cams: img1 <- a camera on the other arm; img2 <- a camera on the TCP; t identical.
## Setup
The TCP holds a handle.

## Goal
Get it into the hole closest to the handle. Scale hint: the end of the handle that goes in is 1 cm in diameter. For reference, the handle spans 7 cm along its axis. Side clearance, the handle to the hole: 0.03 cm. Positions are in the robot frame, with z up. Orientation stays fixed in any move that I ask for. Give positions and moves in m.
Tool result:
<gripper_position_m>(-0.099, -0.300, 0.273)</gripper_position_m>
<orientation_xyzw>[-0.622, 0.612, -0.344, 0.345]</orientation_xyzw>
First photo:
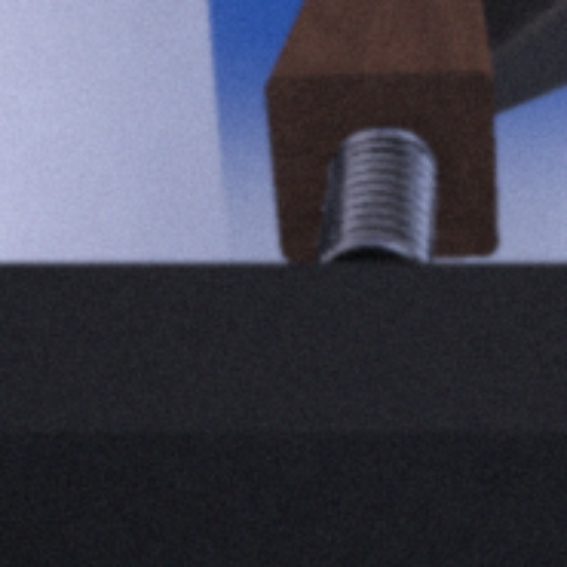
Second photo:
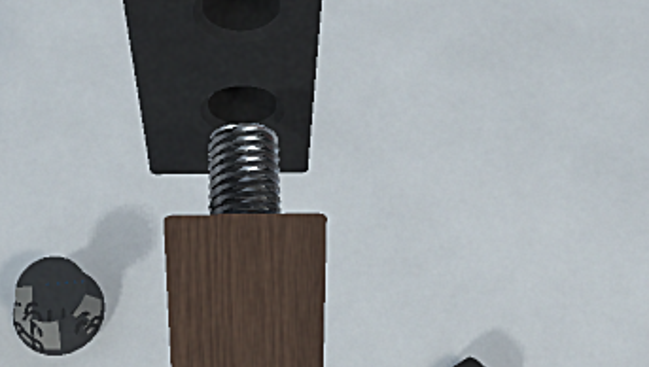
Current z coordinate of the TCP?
0.273
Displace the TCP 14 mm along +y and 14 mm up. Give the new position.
(-0.099, -0.286, 0.287)
